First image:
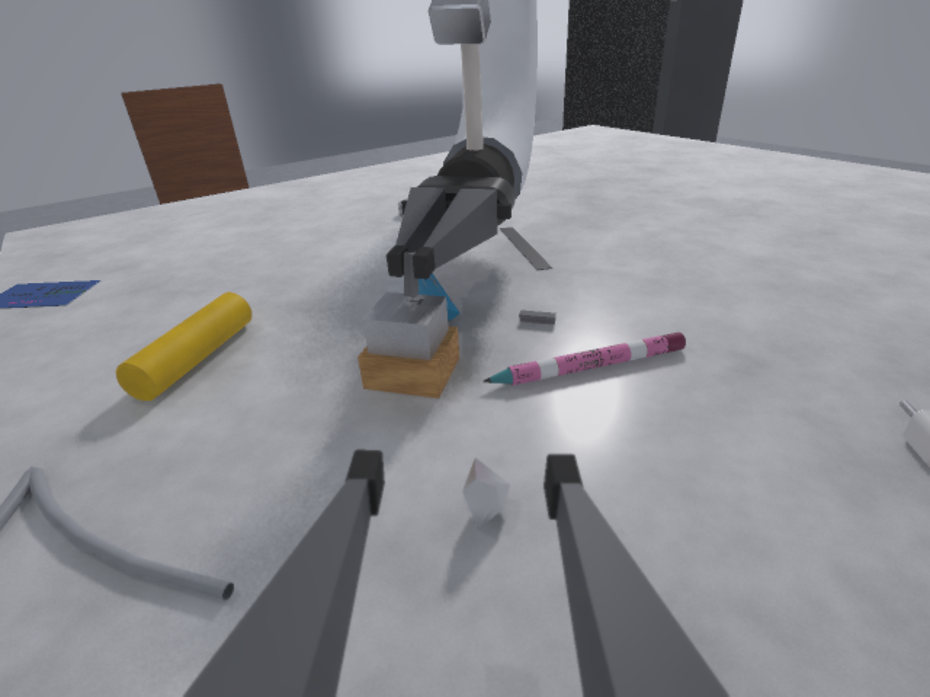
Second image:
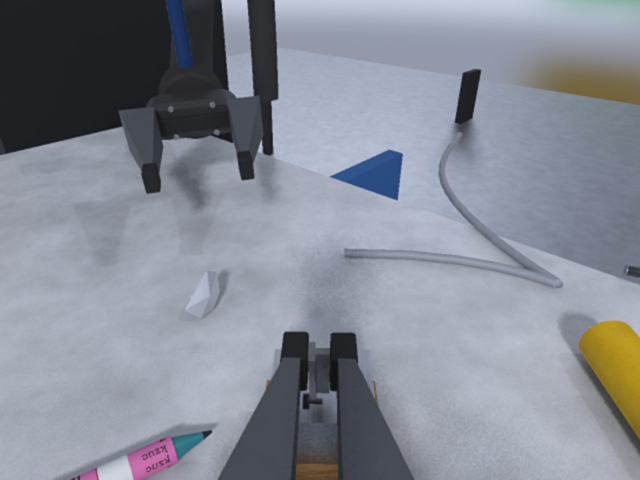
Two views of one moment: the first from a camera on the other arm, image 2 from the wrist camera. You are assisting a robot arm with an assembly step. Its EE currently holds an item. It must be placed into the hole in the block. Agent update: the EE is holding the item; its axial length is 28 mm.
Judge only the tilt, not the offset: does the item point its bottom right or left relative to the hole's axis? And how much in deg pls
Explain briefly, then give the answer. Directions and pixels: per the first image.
Bottom at (410, 296)
20 mm back along its center line: (410, 265)
If it were straight, that would be at (407, 267)
The difference has a component of 3.6 px right
At about 1.61 px/mm, that's 3.6 / 1.61 = 2.2 mm
Its top leans asin(2.2 / 20) = 6° that way, so its bottom points left
So: Left, 6°
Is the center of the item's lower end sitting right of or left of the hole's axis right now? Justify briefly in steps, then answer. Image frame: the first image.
Bottom at (410, 296), hole at (416, 301)
Gap along the axis ≈ 4.4 mm
Pushed straight in, it lands at (411, 302)
Its miss has a component of 5.0 px left
Scale that way ≈ 1.56 px/mm
Offset = 5.0 / 1.56 = 3.2 mm
So: Left
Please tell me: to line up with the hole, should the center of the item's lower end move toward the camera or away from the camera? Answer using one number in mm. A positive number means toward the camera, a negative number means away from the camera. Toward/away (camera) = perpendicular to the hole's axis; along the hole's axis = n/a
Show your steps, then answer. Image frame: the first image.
The first image: bottom at (410, 296), hole at (416, 301)
The second image: bottom at (319, 390), hole at (312, 401)
Let g be the gap along the axis, d the offset away from the first image's camera, and s the offset to the right in the first image
s ≈ -3.2 mm
In the first image it looks 3.7 mm out along the axis: 0.9 g + 0.44 d = 3.7
In the second image it looks 4.1 mm out along the axis: 0.65 g - 0.71 d - 0.29 s = 4.1
Solving: g = 4.3 mm, d = -0.5 mm
So: -0.5
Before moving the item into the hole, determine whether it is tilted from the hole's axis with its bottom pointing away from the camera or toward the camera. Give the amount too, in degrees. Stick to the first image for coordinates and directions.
Toward, 12°
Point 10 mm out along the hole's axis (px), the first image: (414, 287)
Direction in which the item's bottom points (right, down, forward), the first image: [-0.04, 0.94, 0.33]
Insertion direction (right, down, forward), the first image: [0.05, 0.85, 0.53]
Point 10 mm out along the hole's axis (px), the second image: (312, 383)
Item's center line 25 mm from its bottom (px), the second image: (319, 355)
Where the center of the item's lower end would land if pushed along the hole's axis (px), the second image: (319, 397)
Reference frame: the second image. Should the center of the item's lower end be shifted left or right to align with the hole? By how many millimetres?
Left, 2.8 mm
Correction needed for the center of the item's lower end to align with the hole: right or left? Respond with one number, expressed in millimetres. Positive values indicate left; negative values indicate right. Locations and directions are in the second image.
2.8
